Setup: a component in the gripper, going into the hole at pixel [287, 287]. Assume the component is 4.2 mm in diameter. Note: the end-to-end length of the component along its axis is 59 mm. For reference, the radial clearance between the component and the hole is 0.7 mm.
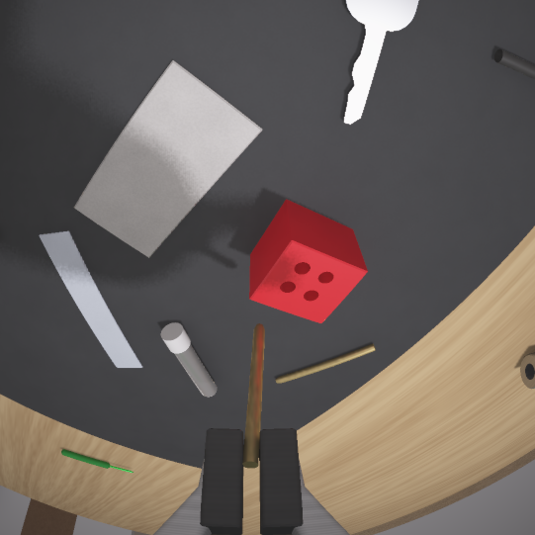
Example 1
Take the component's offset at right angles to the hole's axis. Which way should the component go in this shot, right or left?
It should go right.

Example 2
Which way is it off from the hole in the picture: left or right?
Left

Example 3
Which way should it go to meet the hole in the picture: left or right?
Right

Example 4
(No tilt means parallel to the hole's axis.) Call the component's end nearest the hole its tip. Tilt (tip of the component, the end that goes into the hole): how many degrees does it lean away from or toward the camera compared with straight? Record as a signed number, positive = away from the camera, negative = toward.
9°

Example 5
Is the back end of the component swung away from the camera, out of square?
No

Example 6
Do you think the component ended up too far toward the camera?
No

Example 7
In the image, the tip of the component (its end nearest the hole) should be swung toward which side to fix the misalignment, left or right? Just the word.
left
